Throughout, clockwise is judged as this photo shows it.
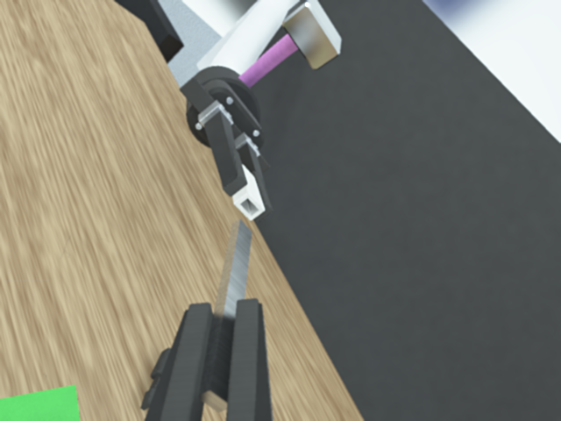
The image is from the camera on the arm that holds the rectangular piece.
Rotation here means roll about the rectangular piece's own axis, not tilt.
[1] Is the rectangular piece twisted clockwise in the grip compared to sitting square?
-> No
